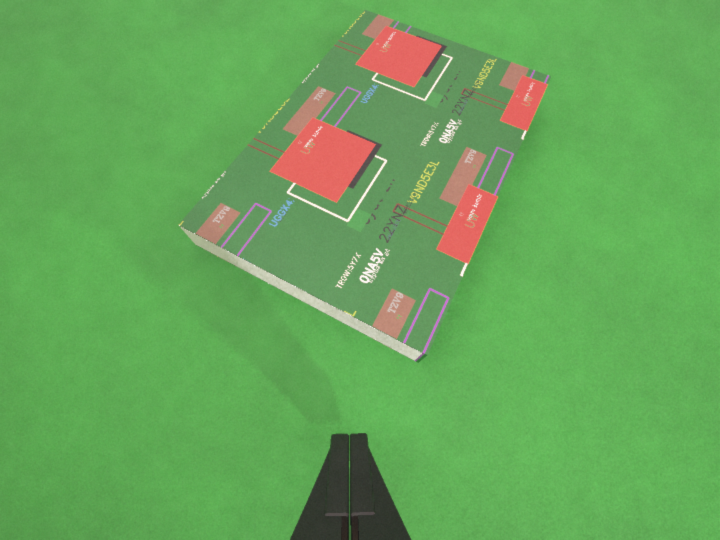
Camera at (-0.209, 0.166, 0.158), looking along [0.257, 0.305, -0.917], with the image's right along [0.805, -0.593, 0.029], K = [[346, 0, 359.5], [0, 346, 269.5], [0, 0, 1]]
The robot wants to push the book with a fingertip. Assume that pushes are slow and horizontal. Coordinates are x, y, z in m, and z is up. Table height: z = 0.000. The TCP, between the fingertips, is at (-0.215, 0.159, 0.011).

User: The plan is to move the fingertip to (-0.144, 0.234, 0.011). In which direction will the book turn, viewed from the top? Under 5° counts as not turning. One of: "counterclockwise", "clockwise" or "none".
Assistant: none

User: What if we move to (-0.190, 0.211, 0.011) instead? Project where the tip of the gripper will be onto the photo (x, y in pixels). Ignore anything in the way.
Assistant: (327, 302)

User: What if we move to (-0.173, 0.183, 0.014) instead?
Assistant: (395, 329)

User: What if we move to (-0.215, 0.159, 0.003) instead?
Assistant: (349, 445)

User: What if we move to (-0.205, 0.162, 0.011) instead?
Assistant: (363, 422)

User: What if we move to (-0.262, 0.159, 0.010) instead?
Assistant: (239, 537)

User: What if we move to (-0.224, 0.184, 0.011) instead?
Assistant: (291, 403)

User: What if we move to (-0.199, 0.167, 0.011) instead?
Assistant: (370, 400)
